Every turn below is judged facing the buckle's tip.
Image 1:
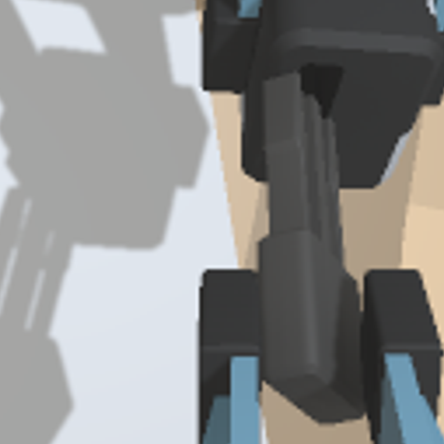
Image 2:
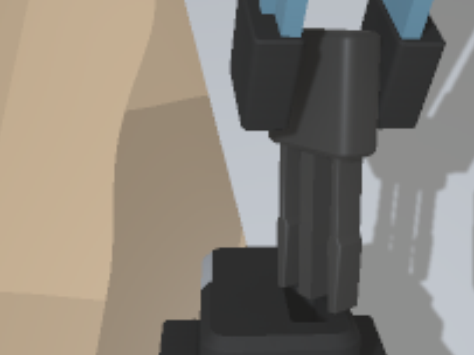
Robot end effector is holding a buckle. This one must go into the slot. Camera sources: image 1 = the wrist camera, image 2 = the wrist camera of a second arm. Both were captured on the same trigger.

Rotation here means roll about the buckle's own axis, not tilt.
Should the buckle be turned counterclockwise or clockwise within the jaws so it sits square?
counterclockwise
